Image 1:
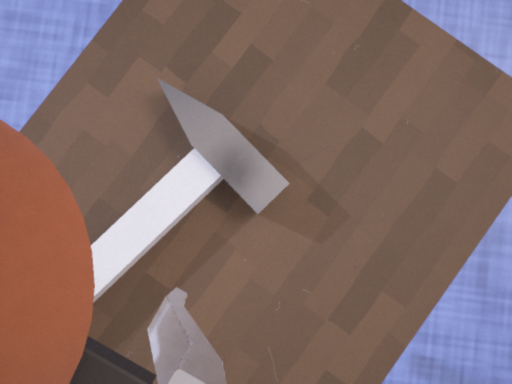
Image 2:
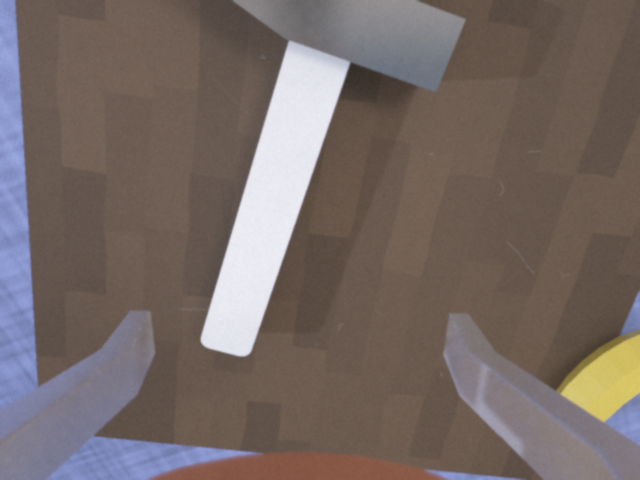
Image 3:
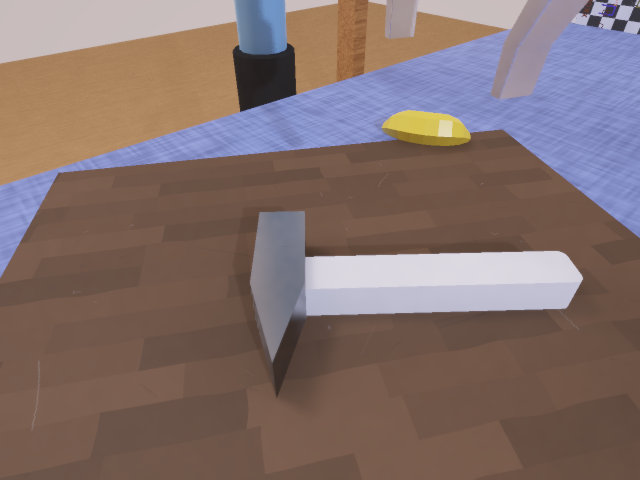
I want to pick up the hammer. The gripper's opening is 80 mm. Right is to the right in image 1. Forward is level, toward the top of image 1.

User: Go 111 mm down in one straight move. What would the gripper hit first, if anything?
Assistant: Nothing
